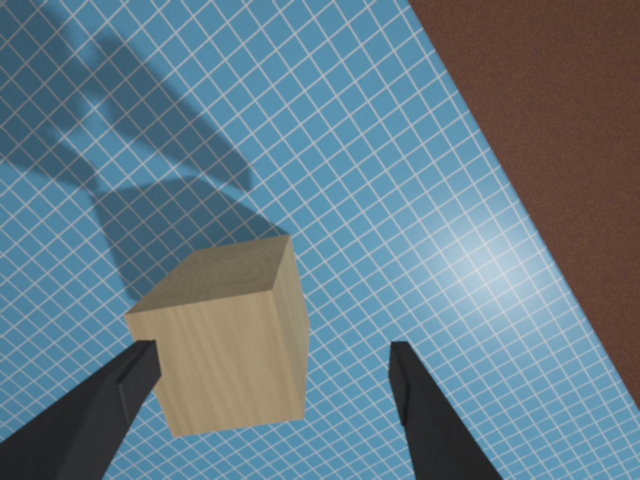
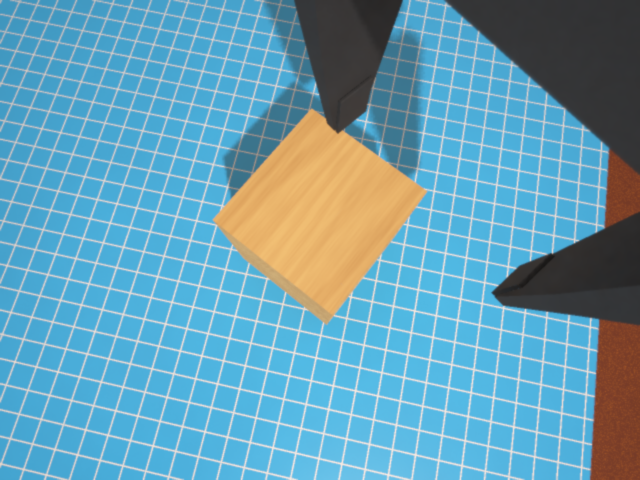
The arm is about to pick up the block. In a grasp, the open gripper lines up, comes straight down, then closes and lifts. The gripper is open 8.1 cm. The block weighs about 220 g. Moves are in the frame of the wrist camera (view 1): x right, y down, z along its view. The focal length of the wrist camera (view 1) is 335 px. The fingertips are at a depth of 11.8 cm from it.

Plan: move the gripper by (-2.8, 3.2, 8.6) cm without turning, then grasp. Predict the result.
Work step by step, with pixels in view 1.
Open fingertips: (181, 360) and (314, 361)
Their height above the table: 3.5 cm
Way in: clear.
The fingers overlap it by 4.7 cm from their tips.
Width at the pads: 6.5 cm
Once gripped, the pads press on it about 5° from head-on.
Weight: about 220 g
Center of mass: (239, 320), 3.2 cm horizontally from the middle of where it's gripped
The pads can hold that.
Answer: It's held firmly, and lifts cleanly.

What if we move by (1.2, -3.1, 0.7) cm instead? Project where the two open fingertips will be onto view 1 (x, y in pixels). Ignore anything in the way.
(200, 268) and (416, 269)

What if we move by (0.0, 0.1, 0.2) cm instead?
(162, 356) and (387, 357)
